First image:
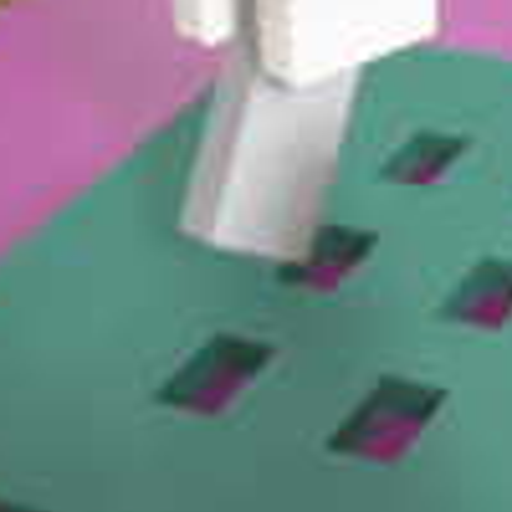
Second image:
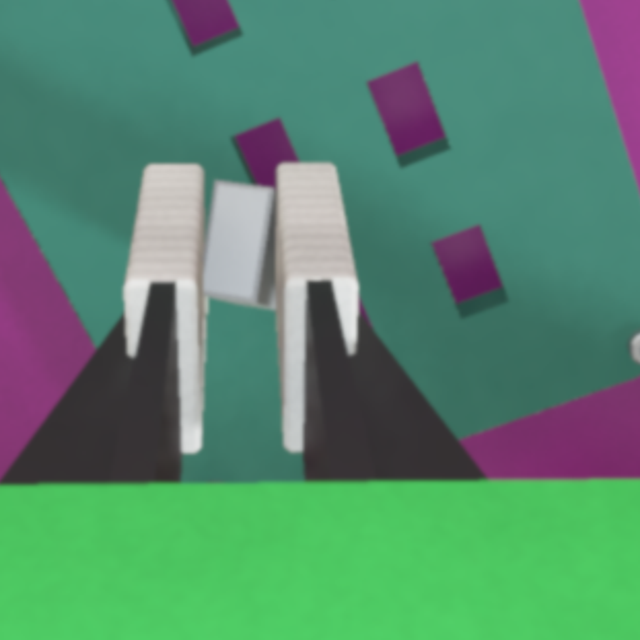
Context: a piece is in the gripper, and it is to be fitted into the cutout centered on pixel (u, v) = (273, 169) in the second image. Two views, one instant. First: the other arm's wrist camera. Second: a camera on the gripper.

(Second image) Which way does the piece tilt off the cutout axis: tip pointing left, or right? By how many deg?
Right, 6°
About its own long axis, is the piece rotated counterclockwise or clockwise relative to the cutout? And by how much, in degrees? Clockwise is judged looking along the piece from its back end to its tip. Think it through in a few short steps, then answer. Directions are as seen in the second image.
Across its tip, its midline runs from (262, 304) to (276, 219)
Matched to the cutout, that would run from (285, 301) to (254, 221)
So it's rolled about 30° clockwise
So: Clockwise, 30°
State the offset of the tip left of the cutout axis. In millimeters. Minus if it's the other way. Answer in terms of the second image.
+1.4
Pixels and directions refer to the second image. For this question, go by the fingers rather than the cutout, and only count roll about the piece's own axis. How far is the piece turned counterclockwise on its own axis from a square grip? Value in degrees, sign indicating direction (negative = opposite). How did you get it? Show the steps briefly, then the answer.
Across its tip, its midline runs from (262, 304) to (276, 219)
Square in the fingers, that would run from (269, 304) to (269, 218)
So it's rolled about 10° clockwise
So: -10
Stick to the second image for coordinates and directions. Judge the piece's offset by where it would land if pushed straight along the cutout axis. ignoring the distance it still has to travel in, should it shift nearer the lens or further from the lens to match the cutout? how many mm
nearer the lens, 11.3 mm
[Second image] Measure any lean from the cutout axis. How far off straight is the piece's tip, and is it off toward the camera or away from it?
31°, away from the camera
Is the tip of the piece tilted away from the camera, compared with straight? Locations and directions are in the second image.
Yes
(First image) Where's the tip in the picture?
(240, 251)
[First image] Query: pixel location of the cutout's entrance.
(328, 256)
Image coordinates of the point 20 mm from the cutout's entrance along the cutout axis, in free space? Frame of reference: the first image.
(320, 92)
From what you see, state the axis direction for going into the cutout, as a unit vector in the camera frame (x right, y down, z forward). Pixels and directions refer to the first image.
[0.06, 0.88, 0.48]
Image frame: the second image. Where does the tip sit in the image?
(269, 261)
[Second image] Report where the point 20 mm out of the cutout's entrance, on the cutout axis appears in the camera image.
(278, 234)
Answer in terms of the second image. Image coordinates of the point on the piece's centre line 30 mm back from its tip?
(238, 243)
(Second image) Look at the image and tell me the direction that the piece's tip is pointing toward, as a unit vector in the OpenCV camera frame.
[0.14, 0.08, 0.99]
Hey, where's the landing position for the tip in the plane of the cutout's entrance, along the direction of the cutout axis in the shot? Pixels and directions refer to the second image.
(268, 245)
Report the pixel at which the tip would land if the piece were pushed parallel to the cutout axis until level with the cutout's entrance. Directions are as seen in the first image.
(243, 291)
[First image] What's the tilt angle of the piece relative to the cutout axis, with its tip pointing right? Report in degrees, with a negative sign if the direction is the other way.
-19
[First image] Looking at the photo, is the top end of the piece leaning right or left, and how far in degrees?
Right, 19°
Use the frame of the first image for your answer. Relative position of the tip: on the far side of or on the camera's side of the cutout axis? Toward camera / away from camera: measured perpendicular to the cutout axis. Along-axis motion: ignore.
Camera's side
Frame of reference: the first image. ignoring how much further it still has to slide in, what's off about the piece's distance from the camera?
it's too close
